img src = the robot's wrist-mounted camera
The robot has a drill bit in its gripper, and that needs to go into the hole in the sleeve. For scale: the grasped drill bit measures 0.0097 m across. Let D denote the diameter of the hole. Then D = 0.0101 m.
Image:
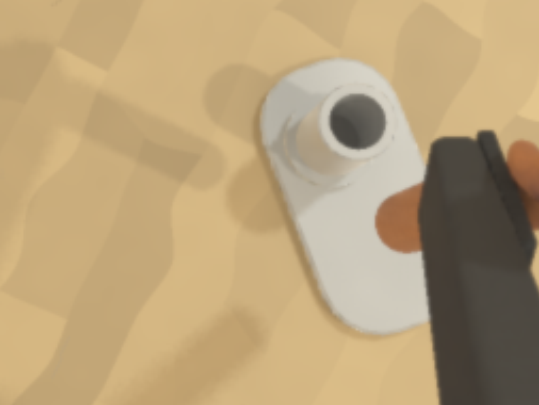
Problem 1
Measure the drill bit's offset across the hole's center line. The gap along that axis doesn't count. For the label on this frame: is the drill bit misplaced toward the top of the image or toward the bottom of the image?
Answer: Bottom
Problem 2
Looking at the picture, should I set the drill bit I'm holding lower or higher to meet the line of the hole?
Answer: higher
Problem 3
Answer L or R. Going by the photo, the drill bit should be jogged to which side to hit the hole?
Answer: L
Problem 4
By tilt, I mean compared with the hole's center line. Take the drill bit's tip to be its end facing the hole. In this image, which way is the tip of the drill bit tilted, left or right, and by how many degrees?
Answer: Right, 2 degrees
